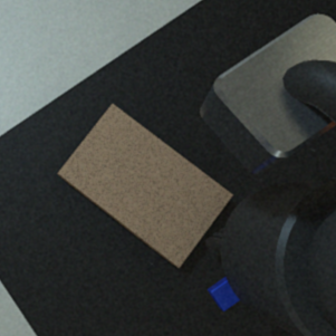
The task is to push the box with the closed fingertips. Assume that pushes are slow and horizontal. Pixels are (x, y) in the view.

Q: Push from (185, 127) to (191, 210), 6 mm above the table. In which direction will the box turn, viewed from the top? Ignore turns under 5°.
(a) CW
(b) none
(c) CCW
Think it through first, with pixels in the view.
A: In the view, it goes mostly down.
The center of mass is at (142, 184).
The push's line passes right of the center of mass.
Pushing down, right of the center of mass, turns it clockwise.
Answer: a
